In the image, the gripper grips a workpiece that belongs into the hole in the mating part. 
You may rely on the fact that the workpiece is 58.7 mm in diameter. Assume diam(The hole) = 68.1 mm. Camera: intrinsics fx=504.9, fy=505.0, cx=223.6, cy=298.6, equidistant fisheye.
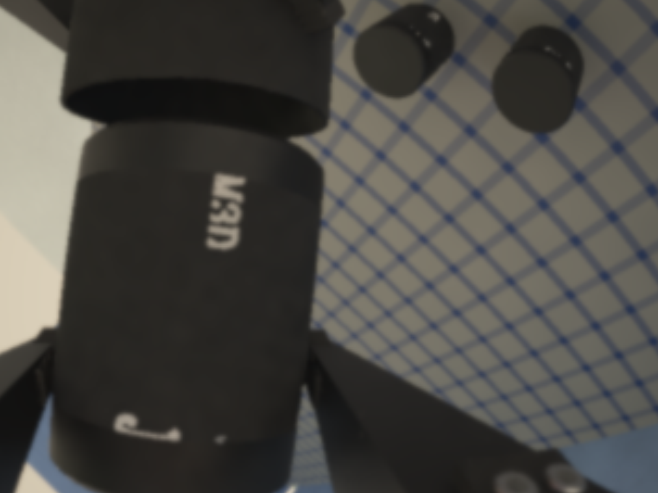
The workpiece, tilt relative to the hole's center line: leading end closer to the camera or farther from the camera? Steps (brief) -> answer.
If it were straight, the workpiece would be seen about 82° from end-on
It's seen about 73° from end-on
Its tail end leans 82 - 73 = 9° closer to the camera, so its leading end points farther from the camera
Final answer: farther
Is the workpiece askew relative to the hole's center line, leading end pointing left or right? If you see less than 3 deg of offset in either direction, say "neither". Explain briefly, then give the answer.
Leading end at (203, 158)
50 mm back along its center line: (179, 364)
If it were straight, that would be at (188, 359)
The difference has a component of 8.0 px left
At about 4.09 px/mm, that's 8.0 / 4.09 = 2.0 mm
Its tail end leans asin(2.0 / 50) = 2° that way, so its leading end points right
Final answer: neither
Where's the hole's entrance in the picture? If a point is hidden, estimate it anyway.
(194, 115)
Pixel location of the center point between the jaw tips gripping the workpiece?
(182, 344)
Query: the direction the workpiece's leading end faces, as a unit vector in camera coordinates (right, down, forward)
[0.11, -0.99, 0.02]
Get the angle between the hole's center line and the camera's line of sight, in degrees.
78
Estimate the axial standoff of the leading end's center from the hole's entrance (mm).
12.9
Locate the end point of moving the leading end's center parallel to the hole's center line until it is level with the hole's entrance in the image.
(208, 107)
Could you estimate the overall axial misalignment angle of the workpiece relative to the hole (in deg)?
9
